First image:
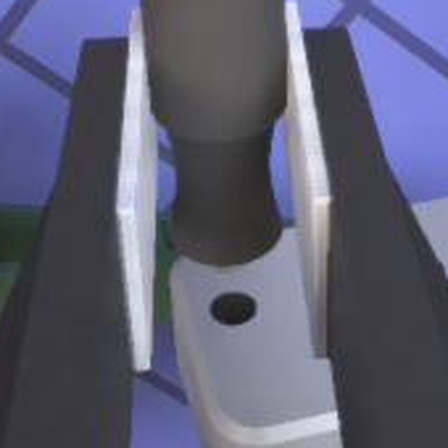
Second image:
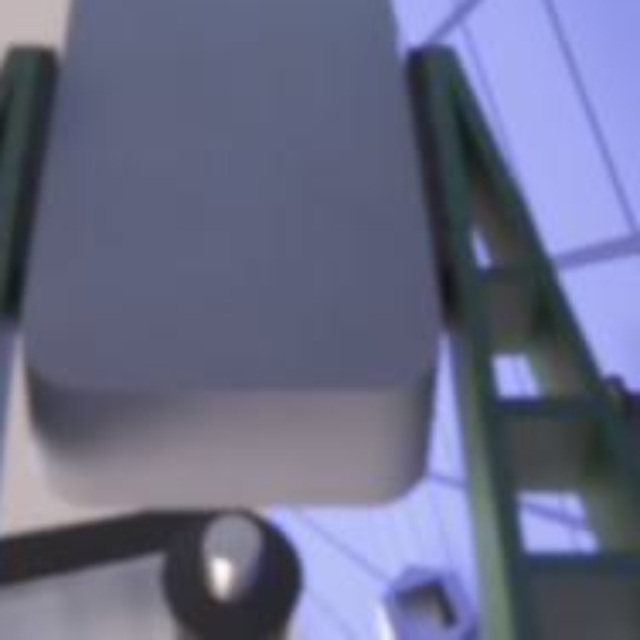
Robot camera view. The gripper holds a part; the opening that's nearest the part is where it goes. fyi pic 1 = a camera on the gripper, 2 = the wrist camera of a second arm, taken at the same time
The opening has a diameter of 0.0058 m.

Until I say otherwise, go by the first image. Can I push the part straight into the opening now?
Not yet. Shift the part 3.2 mm further from the camera. Then push it straight in.
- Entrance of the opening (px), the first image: (233, 308)
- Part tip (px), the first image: (227, 259)
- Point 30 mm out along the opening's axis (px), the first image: (224, 114)
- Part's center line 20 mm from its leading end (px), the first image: (220, 124)
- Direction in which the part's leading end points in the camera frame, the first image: [0.02, 0.84, 0.55]
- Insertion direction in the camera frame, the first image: [0.02, 0.84, 0.54]
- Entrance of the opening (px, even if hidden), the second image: (268, 450)
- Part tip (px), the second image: (233, 540)
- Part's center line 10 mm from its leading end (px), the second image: (232, 606)
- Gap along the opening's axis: 11.2 mm
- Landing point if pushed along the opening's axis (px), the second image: (233, 460)
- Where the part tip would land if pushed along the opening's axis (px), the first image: (231, 327)

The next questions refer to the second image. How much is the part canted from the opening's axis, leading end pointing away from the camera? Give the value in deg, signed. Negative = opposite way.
0

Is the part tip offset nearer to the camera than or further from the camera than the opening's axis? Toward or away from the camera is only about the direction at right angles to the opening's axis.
Nearer

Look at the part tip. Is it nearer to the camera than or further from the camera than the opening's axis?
Nearer
